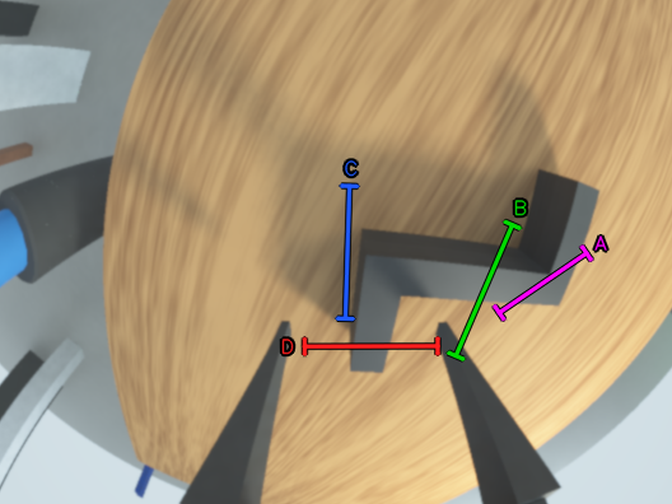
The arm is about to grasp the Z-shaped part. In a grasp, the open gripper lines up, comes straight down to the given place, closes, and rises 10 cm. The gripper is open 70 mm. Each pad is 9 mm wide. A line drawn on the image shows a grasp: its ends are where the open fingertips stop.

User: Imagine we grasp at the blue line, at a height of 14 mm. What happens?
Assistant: A finger hits the Z-shaped part on the way in.
